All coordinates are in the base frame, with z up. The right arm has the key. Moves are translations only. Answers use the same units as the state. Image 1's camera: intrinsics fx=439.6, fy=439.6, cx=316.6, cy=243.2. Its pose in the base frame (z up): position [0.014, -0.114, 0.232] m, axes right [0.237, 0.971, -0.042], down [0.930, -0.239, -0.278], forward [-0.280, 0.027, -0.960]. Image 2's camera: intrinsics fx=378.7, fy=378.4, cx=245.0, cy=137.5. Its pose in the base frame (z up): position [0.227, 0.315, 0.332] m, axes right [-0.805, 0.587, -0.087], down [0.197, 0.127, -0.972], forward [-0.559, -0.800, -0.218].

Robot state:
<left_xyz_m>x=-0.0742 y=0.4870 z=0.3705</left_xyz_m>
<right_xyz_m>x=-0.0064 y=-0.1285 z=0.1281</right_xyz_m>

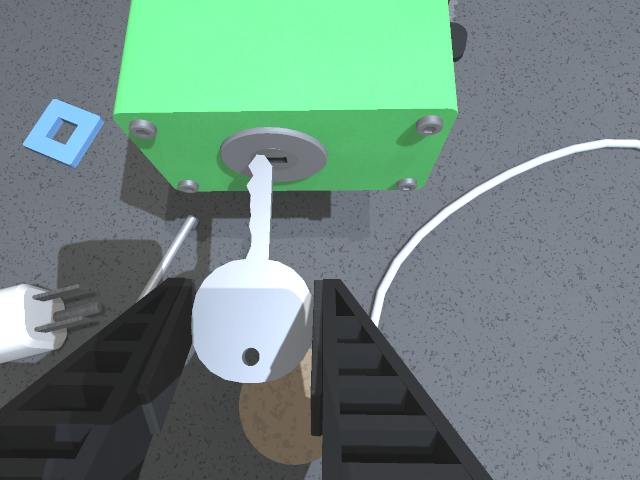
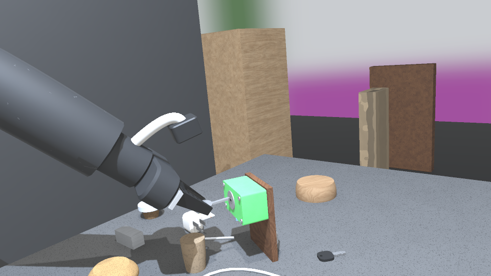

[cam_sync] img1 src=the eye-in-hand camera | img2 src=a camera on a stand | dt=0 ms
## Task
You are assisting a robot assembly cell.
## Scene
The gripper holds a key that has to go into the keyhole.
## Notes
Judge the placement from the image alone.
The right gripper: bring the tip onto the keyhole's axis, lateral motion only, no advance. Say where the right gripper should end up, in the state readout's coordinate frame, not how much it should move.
x=-0.0057 y=-0.1256 z=0.1259

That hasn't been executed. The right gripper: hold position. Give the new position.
x=-0.0064 y=-0.1285 z=0.1281
